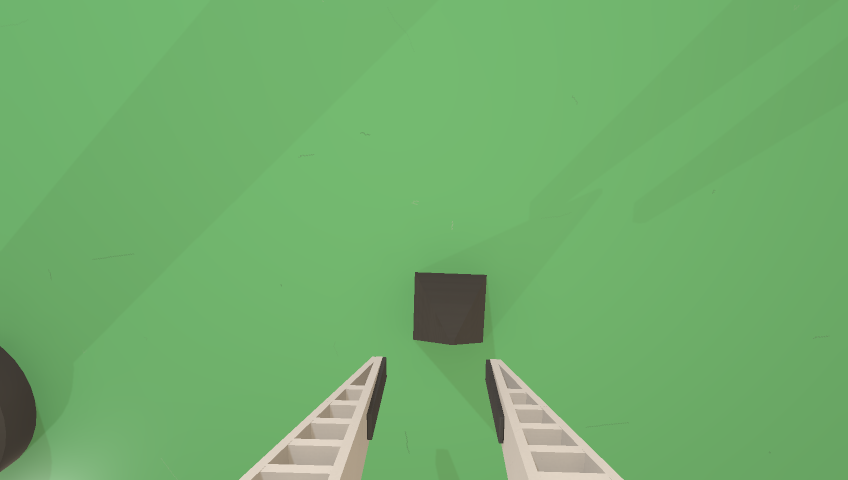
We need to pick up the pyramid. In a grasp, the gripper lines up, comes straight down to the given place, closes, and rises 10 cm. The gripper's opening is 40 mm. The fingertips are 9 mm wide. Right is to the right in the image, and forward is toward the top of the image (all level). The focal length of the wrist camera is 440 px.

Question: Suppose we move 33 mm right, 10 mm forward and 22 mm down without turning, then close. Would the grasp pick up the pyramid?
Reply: No.
